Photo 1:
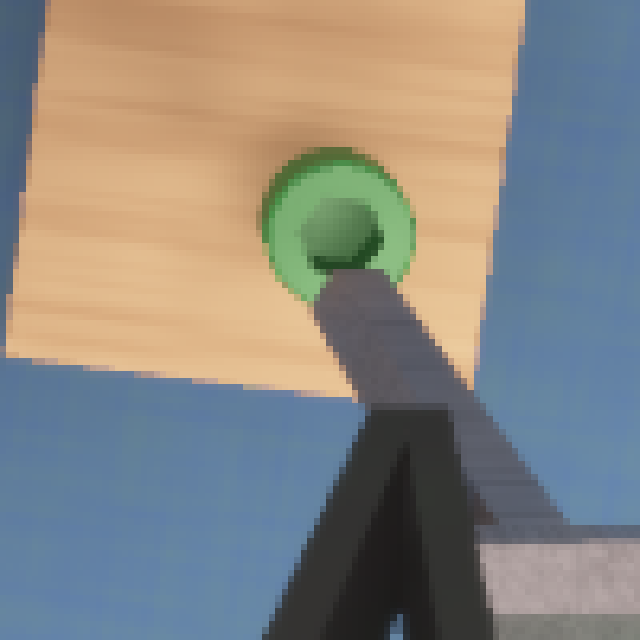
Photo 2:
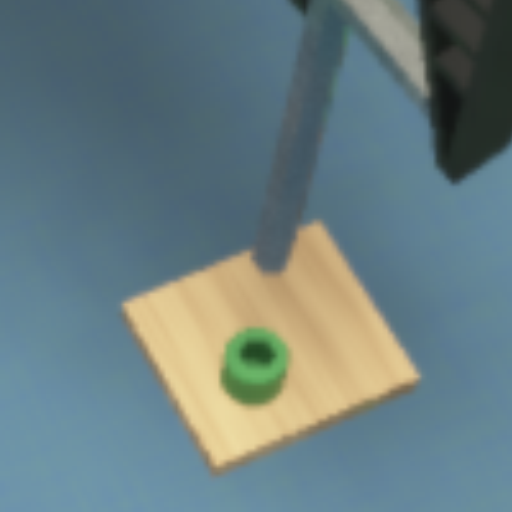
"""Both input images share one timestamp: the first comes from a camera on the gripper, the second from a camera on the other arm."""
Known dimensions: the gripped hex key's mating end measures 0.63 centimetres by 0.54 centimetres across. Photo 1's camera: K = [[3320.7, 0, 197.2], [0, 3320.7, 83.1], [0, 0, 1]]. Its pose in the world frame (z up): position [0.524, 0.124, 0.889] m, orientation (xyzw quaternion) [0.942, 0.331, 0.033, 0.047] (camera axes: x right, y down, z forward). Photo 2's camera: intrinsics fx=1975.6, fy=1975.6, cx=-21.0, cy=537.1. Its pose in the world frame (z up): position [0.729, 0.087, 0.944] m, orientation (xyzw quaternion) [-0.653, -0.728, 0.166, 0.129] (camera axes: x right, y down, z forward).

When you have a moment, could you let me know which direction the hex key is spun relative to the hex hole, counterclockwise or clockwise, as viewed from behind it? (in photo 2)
Counterclockwise
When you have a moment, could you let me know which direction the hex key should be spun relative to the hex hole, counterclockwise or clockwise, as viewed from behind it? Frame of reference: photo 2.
Clockwise
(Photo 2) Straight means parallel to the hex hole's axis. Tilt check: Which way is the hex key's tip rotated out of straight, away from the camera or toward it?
The tip is rotated 2° away from the camera.
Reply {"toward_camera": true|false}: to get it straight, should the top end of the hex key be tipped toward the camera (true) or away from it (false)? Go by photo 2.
{"toward_camera": false}
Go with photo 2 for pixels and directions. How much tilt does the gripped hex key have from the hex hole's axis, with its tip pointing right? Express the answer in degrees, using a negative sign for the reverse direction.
-1
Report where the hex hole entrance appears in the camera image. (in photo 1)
[341, 237]
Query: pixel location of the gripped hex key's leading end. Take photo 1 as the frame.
[356, 308]
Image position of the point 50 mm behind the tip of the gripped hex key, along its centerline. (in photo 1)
[473, 491]
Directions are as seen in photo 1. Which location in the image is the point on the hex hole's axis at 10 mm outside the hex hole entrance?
[351, 259]
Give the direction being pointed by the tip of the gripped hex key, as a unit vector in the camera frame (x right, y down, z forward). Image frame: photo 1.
[-0.07, -0.11, 0.99]
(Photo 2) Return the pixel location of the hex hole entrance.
[257, 354]
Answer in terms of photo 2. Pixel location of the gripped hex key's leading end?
[270, 259]
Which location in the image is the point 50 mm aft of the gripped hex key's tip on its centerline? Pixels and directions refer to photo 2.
[317, 67]
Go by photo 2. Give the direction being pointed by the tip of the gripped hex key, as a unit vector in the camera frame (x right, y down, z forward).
[0.01, 0.38, 0.93]
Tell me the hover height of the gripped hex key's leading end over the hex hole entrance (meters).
0.028 m
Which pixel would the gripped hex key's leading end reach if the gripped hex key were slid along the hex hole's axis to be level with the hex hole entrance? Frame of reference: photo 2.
[252, 350]
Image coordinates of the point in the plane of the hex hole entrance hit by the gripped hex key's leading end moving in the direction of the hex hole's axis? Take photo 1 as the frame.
[326, 239]
